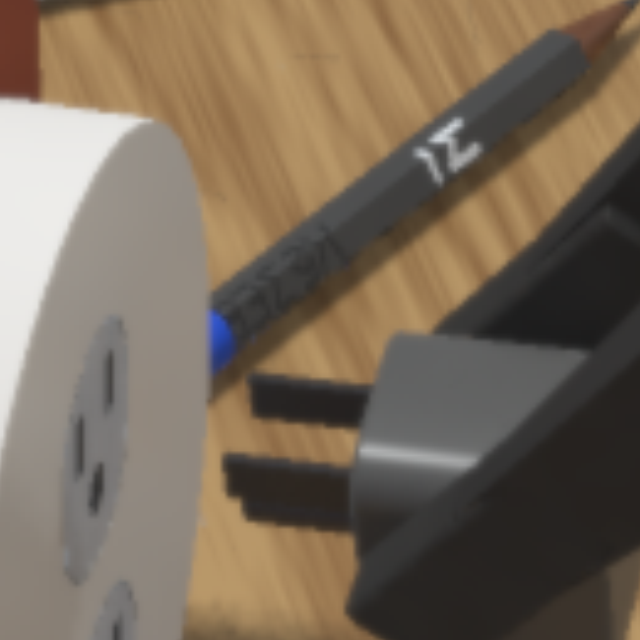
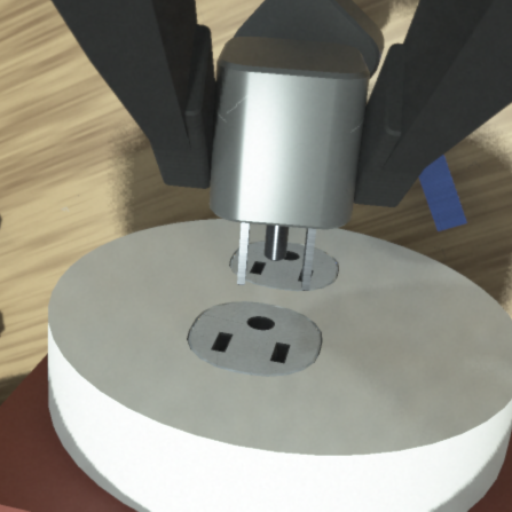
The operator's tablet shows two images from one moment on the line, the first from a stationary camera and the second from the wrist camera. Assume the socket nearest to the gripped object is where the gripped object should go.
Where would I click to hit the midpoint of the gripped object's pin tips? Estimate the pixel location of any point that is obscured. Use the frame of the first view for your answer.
(240, 465)
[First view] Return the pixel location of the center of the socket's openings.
(95, 449)
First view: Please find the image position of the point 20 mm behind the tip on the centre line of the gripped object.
(413, 486)
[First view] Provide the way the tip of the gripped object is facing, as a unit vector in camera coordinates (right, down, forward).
[-0.94, -0.08, 0.34]
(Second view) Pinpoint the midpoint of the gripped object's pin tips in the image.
(274, 269)
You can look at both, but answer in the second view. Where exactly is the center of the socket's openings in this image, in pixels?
(255, 335)
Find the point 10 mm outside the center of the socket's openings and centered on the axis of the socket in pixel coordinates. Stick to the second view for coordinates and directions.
(259, 294)
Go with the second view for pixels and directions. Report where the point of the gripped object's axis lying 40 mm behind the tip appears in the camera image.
(291, 78)
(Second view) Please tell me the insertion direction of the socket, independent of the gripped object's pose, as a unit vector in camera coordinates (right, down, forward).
[-0.09, 0.94, 0.34]
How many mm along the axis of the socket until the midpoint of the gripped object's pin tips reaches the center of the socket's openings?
18.1 mm
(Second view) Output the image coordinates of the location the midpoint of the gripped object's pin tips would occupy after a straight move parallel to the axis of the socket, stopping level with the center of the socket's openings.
(266, 346)
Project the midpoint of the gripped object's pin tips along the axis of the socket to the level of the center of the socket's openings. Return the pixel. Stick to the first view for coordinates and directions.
(88, 440)
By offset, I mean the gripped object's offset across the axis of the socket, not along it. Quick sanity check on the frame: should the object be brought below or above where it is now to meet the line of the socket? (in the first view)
Below
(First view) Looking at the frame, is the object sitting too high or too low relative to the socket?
Too high
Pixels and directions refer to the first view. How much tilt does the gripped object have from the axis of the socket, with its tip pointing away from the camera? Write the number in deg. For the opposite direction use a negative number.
+1
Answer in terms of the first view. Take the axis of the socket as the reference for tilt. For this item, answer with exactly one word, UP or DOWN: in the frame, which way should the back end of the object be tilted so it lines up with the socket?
DOWN
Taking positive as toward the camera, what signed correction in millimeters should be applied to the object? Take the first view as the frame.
-4.6 mm
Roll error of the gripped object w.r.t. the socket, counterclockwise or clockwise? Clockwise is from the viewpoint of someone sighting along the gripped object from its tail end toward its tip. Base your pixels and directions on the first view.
counterclockwise
